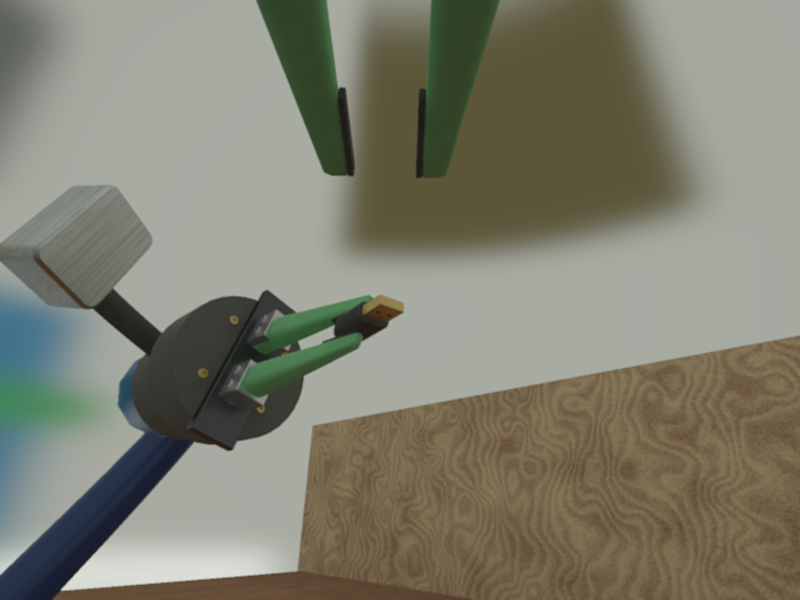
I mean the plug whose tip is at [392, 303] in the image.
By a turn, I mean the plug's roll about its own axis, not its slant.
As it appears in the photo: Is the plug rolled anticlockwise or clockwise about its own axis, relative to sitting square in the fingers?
Anticlockwise

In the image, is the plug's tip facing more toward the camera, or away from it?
Toward

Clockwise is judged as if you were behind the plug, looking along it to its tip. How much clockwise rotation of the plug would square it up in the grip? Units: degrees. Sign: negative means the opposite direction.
-17.5

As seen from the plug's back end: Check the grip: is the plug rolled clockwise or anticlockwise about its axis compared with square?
Clockwise
